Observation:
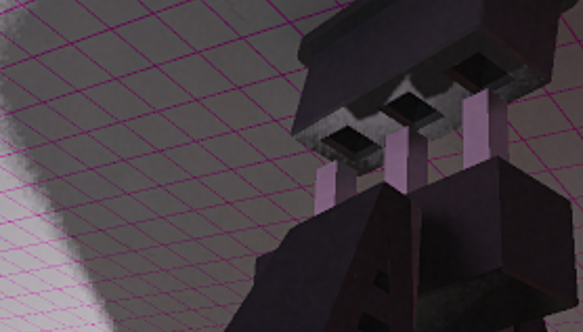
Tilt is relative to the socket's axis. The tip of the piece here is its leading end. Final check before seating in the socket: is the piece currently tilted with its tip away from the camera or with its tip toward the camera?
It is tilted with its tip 2° toward the camera.

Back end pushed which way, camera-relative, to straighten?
Toward the camera.

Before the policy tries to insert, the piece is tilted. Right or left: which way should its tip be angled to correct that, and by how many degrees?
Right, 10 degrees

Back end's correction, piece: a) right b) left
b

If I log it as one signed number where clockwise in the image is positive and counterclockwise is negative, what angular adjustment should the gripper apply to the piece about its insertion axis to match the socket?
-7°
